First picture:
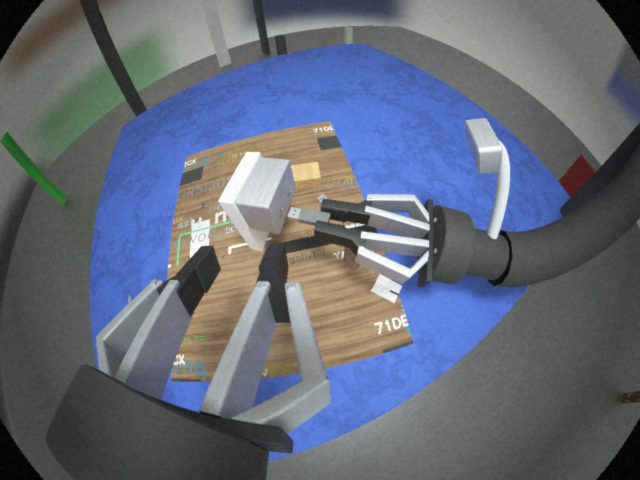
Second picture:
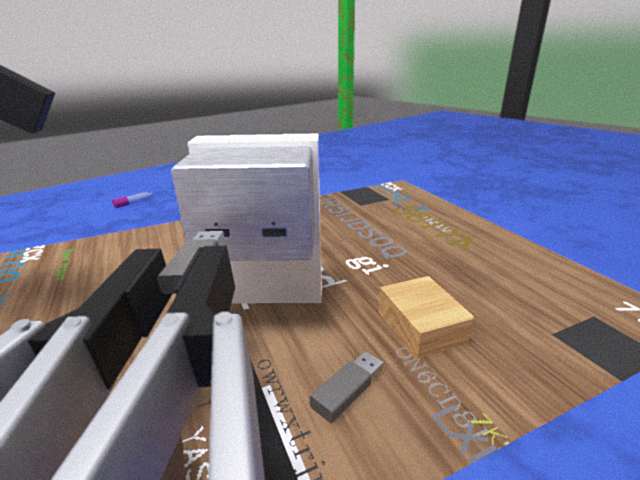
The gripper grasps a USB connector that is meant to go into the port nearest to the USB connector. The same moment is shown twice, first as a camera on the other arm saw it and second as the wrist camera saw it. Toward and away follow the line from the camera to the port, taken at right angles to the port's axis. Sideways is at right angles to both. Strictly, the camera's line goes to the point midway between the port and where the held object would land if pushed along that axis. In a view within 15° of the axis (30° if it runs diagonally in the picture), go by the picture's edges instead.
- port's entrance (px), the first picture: (281, 213)
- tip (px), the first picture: (289, 212)
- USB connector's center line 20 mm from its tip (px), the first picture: (307, 216)
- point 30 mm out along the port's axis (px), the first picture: (308, 217)
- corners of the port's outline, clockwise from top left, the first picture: (282, 207), (283, 210), (280, 219), (279, 216)
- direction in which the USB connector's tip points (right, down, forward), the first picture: [-0.96, -0.22, 0.16]
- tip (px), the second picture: (211, 235)
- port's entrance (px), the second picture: (217, 233)
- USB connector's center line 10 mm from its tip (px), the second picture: (204, 245)
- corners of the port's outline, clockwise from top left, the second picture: (204, 229), (229, 228), (230, 237), (206, 237)
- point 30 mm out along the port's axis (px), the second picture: (199, 263)
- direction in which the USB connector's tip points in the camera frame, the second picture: [0.06, -0.46, 0.89]
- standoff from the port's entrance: 9.6 mm
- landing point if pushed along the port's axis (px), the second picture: (217, 226)
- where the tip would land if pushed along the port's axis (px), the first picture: (280, 211)
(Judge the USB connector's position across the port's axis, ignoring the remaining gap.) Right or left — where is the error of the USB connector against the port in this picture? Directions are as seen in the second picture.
Left
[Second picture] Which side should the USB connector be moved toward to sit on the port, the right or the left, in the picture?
right
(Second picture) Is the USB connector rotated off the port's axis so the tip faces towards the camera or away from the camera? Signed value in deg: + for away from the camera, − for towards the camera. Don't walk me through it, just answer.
-1
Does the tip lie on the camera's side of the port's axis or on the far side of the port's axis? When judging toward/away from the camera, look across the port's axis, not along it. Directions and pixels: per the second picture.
camera's side
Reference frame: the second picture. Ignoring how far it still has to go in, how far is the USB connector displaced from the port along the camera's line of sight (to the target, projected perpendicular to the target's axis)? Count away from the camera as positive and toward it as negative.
-3.2 mm
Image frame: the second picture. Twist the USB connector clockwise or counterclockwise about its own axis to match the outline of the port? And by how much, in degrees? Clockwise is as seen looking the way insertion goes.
clockwise, 2°
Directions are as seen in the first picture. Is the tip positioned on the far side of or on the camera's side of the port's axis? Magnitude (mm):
camera's side, 3.1 mm
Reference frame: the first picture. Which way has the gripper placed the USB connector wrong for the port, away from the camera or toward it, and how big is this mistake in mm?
Toward the camera, 3.1 mm.
